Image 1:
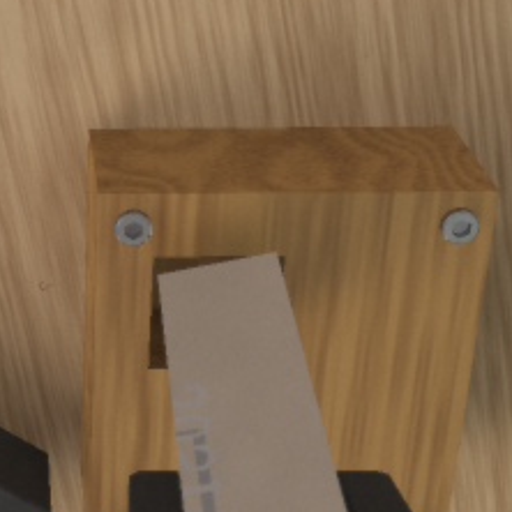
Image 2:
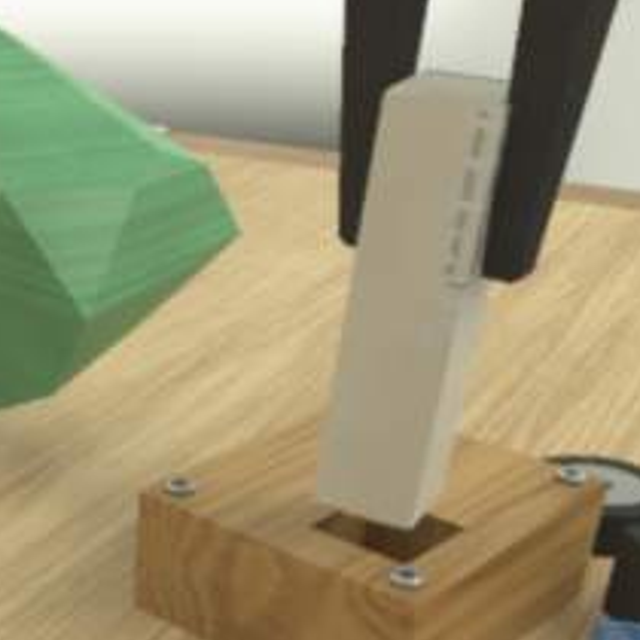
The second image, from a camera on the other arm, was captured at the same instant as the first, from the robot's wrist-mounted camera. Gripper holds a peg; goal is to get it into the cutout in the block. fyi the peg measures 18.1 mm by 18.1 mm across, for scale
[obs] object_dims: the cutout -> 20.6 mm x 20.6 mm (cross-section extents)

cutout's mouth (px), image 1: (215, 313)
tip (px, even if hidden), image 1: (226, 310)
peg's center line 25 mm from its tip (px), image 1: (243, 399)
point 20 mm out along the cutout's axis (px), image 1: (233, 380)
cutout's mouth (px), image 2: (387, 527)
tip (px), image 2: (376, 500)
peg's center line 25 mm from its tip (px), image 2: (403, 369)
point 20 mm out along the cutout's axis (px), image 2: (404, 426)
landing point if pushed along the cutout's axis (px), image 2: (371, 534)
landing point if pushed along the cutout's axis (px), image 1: (220, 289)
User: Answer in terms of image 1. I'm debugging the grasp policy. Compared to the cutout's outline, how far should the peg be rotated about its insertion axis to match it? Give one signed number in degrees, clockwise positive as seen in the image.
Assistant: 14°
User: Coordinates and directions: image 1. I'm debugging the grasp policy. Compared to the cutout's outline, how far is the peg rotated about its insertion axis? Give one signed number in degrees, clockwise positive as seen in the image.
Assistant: -14°
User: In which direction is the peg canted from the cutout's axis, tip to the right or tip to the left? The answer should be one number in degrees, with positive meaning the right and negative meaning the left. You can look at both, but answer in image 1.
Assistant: 3
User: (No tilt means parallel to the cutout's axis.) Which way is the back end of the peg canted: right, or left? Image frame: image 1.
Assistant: It's canted left.
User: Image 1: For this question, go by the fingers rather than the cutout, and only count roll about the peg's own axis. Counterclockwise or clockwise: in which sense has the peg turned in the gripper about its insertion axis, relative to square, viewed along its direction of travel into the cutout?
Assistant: Counterclockwise
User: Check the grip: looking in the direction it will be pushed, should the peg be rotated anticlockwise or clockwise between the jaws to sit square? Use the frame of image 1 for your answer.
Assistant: It should be rotated clockwise between the jaws.
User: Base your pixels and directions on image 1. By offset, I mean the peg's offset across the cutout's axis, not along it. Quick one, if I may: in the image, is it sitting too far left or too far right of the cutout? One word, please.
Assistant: right
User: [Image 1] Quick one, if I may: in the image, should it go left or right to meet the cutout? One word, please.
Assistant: left
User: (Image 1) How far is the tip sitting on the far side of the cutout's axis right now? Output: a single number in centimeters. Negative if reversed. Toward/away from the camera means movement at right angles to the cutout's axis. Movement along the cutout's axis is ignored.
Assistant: -0.41
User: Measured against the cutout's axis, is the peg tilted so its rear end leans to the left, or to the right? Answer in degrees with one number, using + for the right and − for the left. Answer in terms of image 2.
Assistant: 2
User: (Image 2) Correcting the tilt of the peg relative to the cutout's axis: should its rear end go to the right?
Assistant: no
